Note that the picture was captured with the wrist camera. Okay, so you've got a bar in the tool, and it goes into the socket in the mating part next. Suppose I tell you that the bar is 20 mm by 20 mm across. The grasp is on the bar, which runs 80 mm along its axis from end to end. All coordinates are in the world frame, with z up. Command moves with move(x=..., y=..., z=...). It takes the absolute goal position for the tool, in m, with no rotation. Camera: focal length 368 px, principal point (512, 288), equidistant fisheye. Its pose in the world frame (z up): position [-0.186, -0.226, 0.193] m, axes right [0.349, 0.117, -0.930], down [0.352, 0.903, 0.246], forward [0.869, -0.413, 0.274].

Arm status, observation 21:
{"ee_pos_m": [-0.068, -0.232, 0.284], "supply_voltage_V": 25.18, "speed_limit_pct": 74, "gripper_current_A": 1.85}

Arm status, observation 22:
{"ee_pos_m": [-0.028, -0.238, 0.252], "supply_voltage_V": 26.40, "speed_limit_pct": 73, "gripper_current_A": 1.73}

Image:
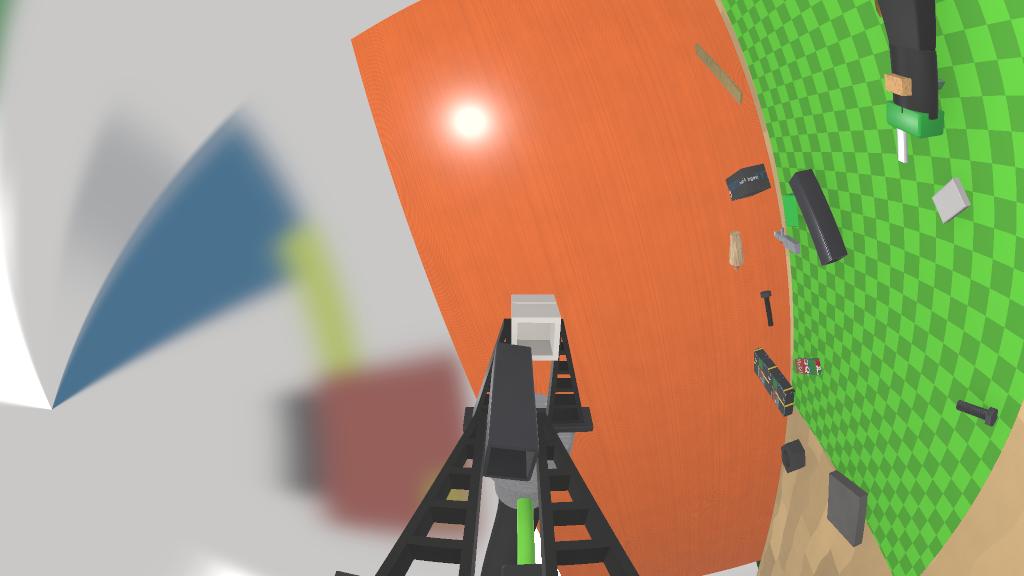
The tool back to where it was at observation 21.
move(x=-0.068, y=-0.232, z=0.284)

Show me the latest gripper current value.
1.73 A
